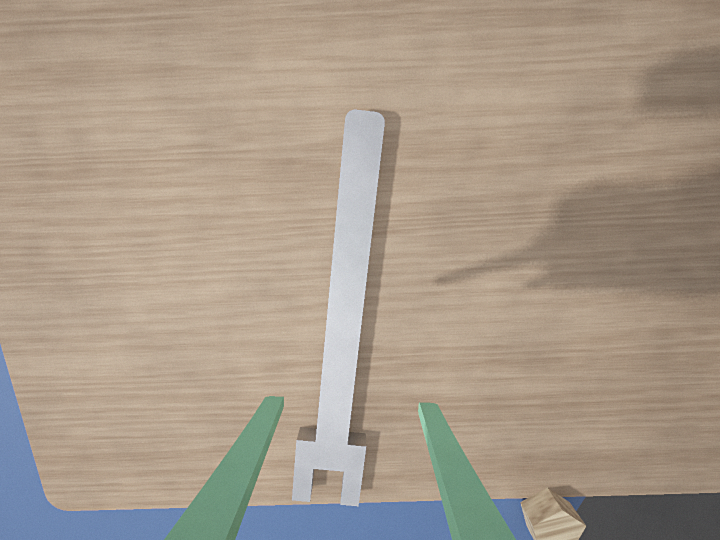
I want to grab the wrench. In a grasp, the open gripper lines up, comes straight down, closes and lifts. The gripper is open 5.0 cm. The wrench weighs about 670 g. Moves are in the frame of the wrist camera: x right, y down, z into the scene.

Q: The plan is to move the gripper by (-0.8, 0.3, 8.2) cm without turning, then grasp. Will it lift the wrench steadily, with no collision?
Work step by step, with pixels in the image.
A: Open fingertips: (302, 352) and (381, 355)
Their height above the table: 1.7 cm
Way in: clear.
Between the pads: nothing. They close 0.4 cm short of it.
Answer: No.
